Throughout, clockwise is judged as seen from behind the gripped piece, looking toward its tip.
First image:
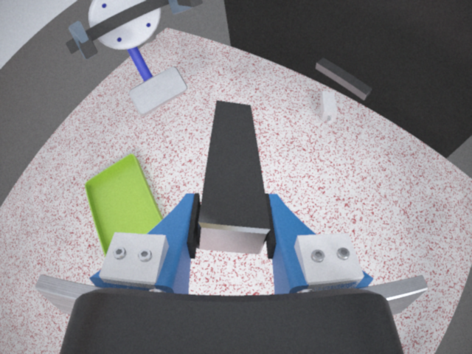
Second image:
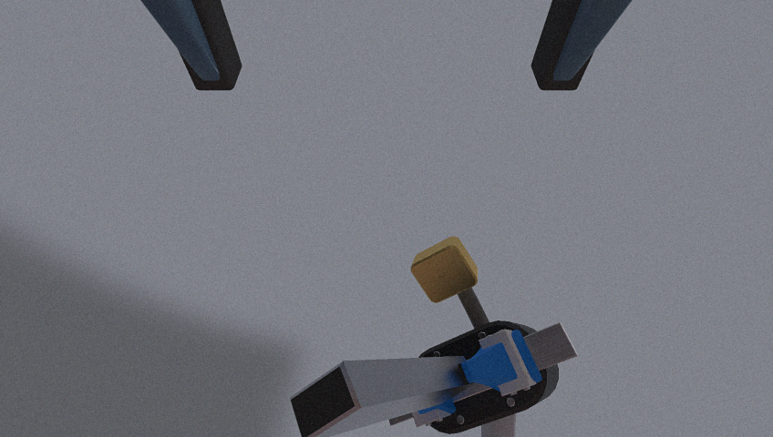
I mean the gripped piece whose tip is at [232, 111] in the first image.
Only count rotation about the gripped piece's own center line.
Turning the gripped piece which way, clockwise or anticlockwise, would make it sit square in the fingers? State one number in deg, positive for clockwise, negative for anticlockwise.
-8
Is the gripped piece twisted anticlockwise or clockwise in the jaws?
Clockwise
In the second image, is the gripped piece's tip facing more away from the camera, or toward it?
Toward
